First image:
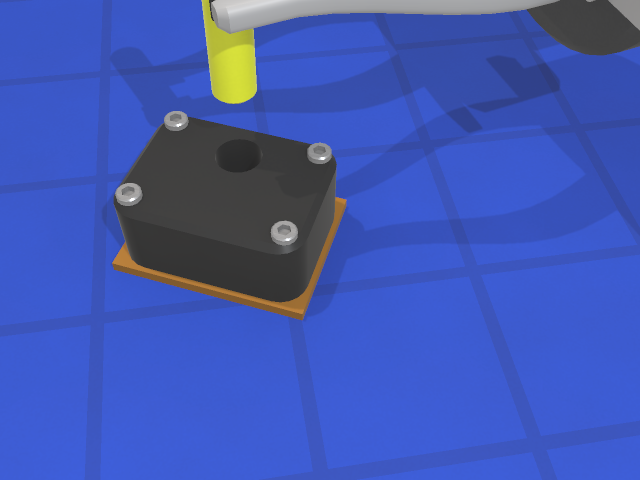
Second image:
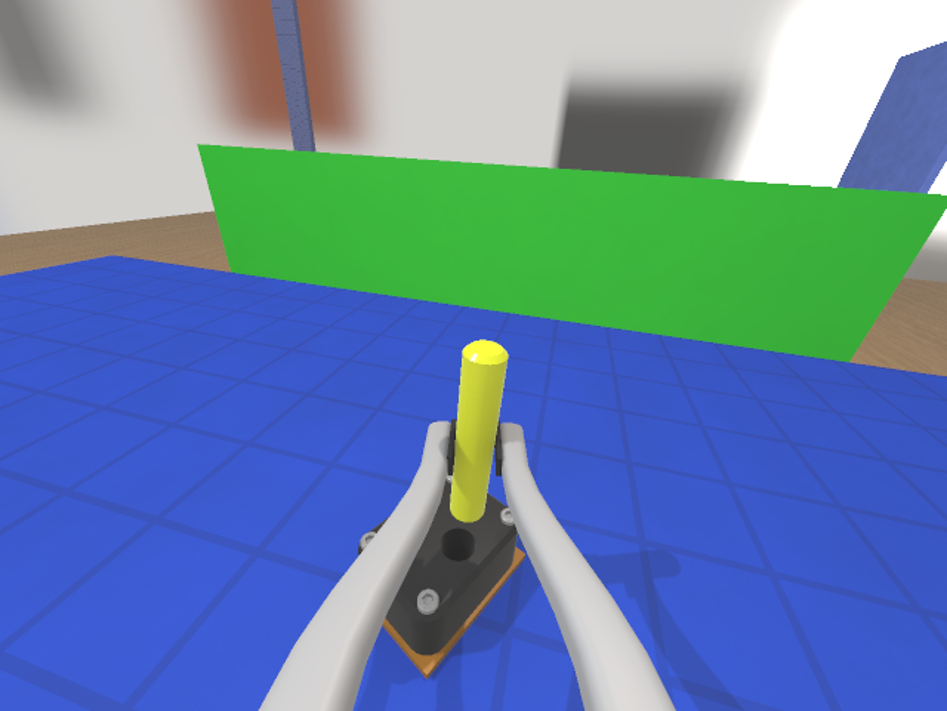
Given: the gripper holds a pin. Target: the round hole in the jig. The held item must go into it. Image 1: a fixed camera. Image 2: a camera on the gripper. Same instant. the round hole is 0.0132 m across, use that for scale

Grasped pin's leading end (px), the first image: [234, 93]
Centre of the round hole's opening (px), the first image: [238, 155]
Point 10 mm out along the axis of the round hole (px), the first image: [235, 128]
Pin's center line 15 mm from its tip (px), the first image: [230, 44]
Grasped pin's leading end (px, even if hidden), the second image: [467, 510]
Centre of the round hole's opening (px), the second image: [458, 543]
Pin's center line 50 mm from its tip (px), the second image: [481, 385]
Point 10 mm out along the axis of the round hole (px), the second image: [459, 525]
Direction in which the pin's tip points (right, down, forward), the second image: [-0.09, 0.86, 0.50]
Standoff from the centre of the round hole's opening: 20 mm
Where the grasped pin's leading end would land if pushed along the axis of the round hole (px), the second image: [464, 547]
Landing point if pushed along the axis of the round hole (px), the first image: [240, 149]

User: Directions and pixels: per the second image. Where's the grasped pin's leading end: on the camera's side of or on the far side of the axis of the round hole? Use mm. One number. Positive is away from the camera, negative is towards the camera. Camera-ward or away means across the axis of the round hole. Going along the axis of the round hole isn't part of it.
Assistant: -1

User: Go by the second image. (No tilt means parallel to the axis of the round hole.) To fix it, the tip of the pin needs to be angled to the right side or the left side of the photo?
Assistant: It needs to be angled to the right side.

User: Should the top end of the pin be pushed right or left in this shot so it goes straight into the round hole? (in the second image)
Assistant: Left.

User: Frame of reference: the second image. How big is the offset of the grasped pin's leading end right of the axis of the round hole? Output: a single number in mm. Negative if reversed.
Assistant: 2

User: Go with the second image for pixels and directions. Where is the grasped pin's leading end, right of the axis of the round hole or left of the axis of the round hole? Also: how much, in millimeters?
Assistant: Right, 2 mm

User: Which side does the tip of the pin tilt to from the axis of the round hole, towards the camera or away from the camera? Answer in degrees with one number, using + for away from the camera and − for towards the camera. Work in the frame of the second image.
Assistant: 1

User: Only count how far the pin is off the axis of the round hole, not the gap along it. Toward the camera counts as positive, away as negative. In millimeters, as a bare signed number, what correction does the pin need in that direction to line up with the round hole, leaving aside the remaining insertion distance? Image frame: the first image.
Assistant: 3

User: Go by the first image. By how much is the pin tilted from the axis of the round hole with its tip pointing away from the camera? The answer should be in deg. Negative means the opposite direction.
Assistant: -2
